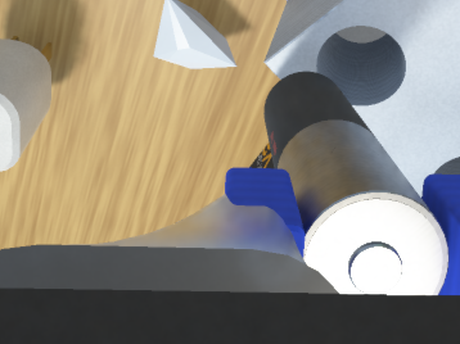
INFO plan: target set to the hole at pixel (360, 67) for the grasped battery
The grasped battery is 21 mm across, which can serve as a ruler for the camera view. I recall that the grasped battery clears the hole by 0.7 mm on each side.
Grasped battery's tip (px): (304, 111)
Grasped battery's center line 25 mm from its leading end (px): (320, 146)
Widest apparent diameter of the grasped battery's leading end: 82 px
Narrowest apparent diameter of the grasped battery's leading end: 78 px
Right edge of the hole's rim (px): (405, 72)
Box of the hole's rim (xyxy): [316, 25, 406, 106]
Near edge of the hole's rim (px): (365, 26)
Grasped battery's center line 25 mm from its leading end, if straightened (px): (293, 169)
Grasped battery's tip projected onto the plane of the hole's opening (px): (306, 100)
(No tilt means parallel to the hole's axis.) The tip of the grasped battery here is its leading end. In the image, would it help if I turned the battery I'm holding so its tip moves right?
Yes
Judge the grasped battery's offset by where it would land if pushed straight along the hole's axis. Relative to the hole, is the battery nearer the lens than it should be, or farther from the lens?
Farther
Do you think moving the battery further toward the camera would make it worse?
No
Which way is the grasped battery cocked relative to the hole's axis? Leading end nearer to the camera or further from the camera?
Further
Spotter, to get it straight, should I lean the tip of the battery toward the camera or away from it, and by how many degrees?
Toward the camera, 14°
